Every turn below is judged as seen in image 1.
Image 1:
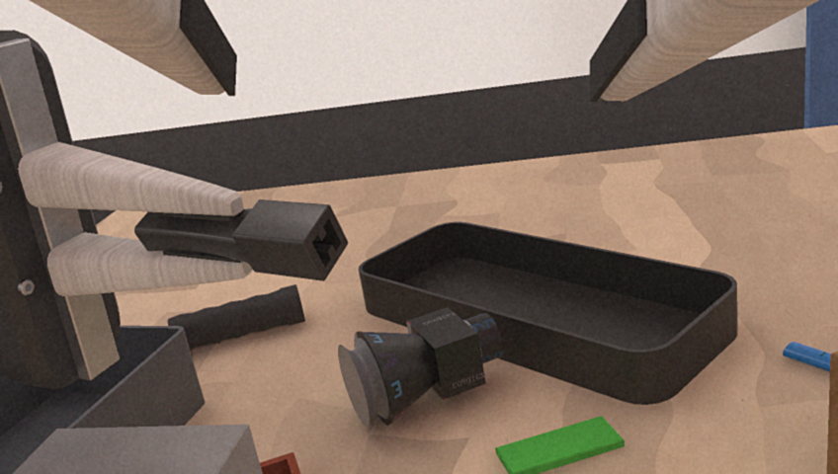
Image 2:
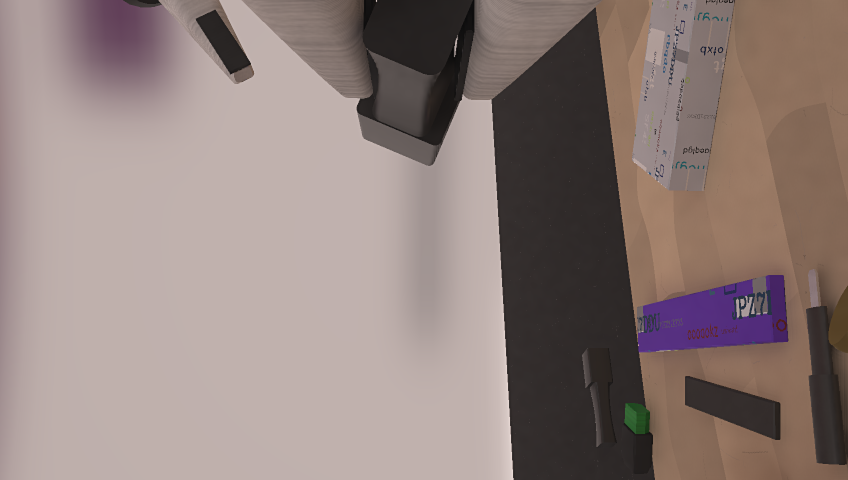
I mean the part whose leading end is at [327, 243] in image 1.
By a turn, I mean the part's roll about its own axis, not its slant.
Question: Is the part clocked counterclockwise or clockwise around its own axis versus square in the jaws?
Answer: Counterclockwise
